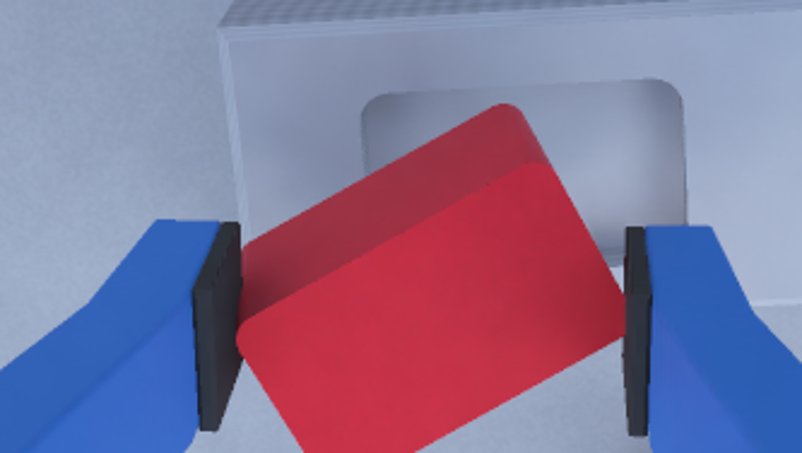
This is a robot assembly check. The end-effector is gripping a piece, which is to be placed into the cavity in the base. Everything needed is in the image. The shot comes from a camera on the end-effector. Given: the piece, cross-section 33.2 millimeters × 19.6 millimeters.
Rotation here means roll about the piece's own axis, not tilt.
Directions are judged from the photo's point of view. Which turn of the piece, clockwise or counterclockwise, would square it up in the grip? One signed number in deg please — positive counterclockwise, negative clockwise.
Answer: -28.5
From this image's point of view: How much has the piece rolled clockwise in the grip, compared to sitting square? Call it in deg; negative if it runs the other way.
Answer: -28.5
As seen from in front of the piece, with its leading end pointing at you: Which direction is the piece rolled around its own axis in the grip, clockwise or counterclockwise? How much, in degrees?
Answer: clockwise, 28.5 degrees
